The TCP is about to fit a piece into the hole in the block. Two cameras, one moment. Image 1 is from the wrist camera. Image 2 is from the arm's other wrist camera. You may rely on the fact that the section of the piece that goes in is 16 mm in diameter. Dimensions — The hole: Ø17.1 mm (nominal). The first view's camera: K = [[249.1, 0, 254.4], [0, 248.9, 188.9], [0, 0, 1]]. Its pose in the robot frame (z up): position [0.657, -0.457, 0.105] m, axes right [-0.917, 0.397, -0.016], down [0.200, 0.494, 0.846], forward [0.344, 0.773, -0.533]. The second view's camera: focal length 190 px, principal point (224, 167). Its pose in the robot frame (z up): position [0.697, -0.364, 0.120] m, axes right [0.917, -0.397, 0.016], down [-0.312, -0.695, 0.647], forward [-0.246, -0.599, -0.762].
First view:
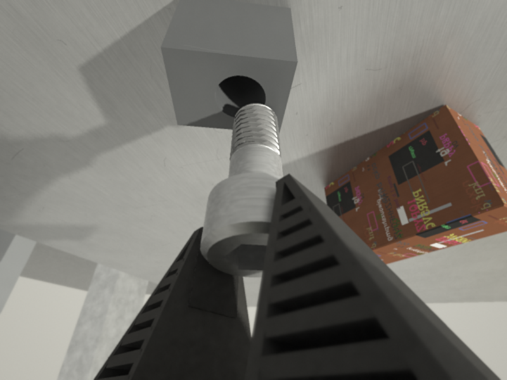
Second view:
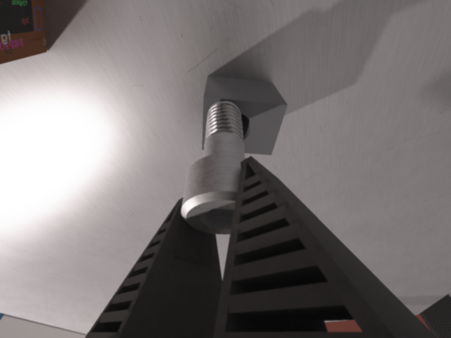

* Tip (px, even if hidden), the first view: (255, 122)
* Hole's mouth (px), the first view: (240, 98)
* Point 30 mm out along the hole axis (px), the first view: (235, 170)
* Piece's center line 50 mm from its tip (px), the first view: (255, 249)
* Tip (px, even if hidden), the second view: (224, 115)
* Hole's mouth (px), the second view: (234, 128)
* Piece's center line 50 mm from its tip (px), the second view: (223, 212)
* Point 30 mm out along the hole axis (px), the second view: (238, 166)
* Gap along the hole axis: 2 mm
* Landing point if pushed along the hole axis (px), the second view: (224, 113)
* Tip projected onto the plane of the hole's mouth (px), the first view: (255, 117)

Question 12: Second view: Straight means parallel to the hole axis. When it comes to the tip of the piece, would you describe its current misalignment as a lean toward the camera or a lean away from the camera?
Toward

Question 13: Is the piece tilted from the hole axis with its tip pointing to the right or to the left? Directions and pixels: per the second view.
Right

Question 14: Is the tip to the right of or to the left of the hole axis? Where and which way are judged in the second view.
Left

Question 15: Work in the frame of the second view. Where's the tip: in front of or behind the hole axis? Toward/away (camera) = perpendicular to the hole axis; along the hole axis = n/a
In front

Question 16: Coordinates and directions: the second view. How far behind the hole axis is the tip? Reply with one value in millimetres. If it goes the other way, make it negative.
-8
